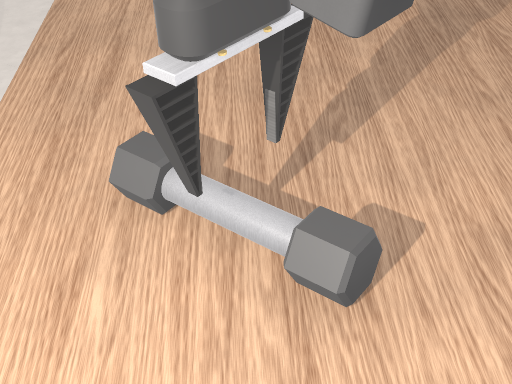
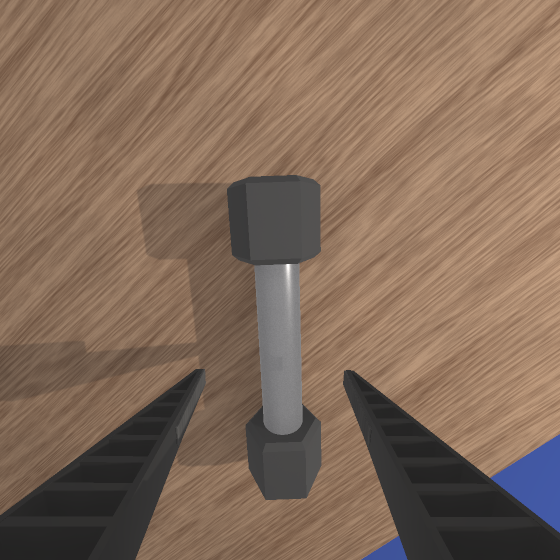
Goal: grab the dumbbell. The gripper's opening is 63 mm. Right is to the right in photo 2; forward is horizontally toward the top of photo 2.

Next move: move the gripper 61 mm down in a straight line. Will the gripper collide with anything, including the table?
Yes
